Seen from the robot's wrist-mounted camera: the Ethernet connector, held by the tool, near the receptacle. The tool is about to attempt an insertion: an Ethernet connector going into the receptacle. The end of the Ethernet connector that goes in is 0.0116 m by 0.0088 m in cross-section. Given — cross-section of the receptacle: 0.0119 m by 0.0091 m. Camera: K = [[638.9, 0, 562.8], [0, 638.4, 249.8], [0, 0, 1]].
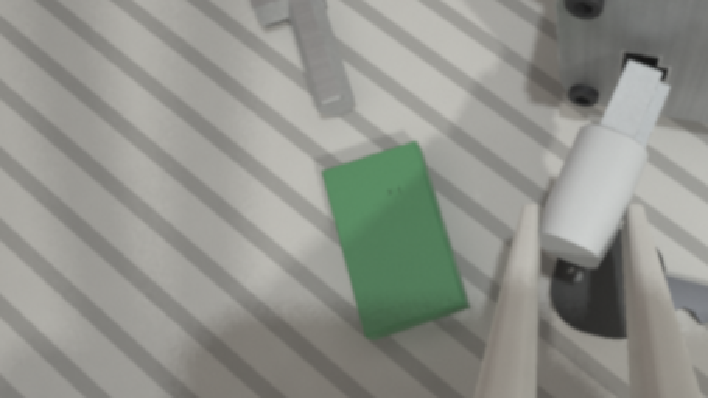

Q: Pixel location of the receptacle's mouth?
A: (638, 70)
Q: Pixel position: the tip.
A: (641, 81)
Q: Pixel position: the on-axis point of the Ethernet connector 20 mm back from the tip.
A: (603, 170)
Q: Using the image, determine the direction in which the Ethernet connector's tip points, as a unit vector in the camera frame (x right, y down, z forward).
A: [0.39, -0.88, 0.26]
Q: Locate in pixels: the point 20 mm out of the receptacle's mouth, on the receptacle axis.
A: (621, 162)
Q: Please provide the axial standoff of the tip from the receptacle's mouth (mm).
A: 4.1
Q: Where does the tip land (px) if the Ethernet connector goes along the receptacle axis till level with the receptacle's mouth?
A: (645, 62)
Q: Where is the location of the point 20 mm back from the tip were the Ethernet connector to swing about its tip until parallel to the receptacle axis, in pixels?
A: (623, 178)
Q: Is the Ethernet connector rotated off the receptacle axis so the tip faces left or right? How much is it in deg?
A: 12° right
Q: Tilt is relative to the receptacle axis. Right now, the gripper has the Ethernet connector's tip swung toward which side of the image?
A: Right
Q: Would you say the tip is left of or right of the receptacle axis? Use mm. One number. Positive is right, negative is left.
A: 1.0
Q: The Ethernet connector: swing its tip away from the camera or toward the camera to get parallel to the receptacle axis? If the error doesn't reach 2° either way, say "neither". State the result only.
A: toward
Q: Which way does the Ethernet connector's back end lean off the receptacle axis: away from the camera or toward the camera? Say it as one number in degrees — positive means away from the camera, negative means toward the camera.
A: -3
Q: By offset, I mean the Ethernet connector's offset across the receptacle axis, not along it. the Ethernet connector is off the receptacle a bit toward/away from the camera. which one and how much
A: toward, 3.2 mm
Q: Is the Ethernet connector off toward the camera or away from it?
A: toward
